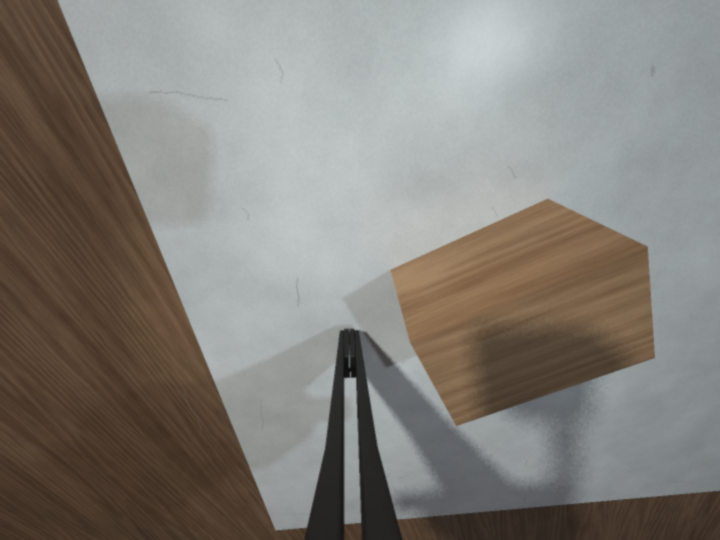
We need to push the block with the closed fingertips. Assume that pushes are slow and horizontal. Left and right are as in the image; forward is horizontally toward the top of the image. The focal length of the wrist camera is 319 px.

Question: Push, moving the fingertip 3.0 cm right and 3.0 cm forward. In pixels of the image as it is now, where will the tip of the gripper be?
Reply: (412, 286)

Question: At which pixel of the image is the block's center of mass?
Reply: (503, 307)

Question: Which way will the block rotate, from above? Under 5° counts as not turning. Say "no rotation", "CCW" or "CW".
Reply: CW

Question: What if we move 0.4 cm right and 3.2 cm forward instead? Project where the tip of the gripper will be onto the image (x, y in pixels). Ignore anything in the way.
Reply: (357, 282)
